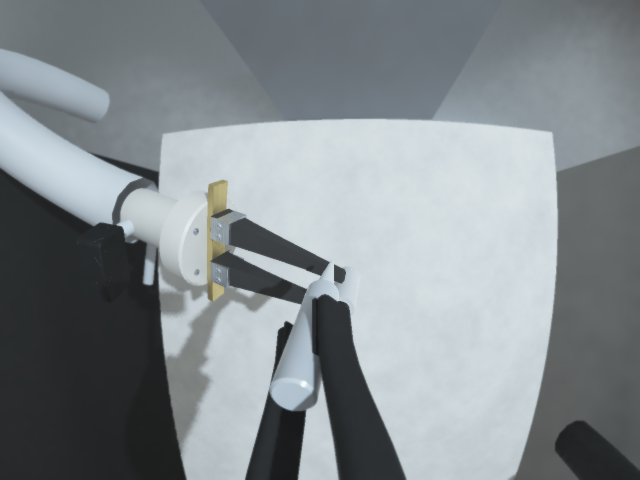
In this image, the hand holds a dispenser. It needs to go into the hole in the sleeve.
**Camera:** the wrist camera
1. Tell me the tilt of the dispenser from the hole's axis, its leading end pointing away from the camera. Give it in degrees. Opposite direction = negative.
3
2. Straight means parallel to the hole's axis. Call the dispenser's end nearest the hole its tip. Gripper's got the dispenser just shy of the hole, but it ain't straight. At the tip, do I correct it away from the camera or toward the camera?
Toward
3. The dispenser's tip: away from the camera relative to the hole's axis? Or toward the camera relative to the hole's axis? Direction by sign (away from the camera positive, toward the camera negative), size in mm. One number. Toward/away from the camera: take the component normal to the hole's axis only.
-29.4
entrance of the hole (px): [340, 308]
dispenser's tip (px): [332, 262]
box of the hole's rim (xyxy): [331, 301, 349, 315]
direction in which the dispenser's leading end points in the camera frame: [0.15, -0.37, 0.92]
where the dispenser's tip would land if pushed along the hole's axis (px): [332, 262]
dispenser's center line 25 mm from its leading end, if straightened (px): [323, 284]
